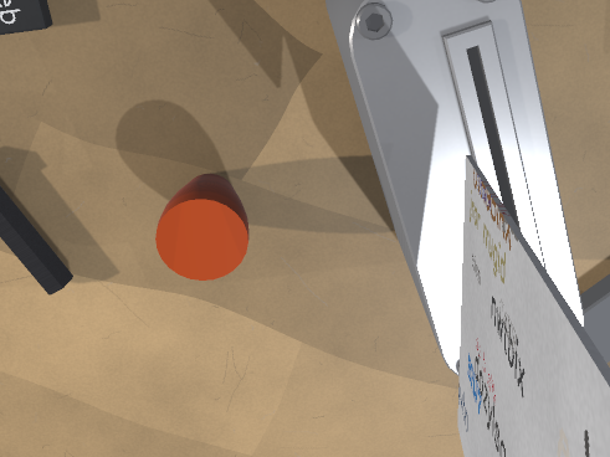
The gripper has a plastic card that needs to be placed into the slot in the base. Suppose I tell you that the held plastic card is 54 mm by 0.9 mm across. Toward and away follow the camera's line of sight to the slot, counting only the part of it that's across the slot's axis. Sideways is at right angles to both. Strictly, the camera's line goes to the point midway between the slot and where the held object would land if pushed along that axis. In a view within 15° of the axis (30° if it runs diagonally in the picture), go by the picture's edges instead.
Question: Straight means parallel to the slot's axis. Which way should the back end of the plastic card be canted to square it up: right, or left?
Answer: It should be canted right.
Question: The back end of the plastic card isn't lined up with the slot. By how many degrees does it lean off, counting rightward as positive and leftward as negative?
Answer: -2°
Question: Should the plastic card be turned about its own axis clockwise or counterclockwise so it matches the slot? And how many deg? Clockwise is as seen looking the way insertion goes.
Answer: counterclockwise, 16°
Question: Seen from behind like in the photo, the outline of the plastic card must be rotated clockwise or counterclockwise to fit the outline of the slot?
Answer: counterclockwise
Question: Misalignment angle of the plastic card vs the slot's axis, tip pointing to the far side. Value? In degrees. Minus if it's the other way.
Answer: 11
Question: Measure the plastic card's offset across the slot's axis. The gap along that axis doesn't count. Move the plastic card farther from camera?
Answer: No
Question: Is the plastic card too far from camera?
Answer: Yes
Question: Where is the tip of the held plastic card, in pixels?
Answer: [463, 296]
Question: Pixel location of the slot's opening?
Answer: [504, 182]
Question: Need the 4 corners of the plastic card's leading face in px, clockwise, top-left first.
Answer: [465, 162], [470, 162], [462, 418], [457, 418]
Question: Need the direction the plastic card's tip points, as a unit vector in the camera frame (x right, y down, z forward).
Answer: [0.10, -0.23, 0.97]
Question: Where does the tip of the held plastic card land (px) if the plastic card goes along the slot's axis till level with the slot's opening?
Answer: [449, 266]
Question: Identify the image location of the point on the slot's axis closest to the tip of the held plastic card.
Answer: [524, 207]
